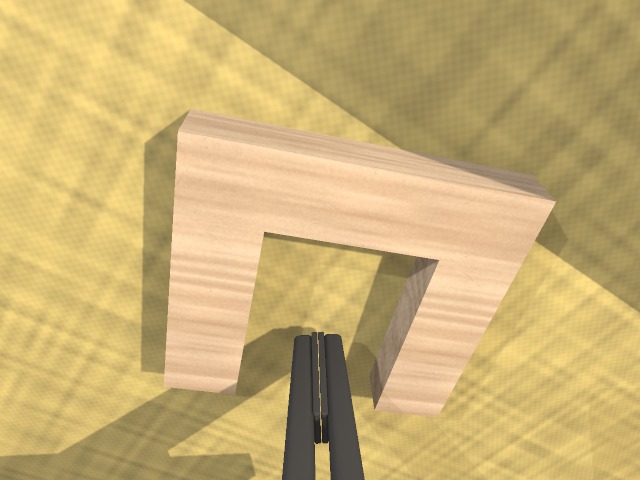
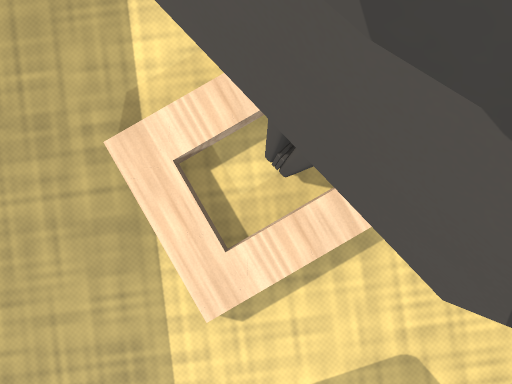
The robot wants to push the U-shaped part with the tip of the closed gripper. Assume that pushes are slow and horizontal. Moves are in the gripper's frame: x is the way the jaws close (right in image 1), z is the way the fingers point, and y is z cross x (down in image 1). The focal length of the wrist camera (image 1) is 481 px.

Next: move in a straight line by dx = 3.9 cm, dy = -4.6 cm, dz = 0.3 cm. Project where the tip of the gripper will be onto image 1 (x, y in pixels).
(469, 211)

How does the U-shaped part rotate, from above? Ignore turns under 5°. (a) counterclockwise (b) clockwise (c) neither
a
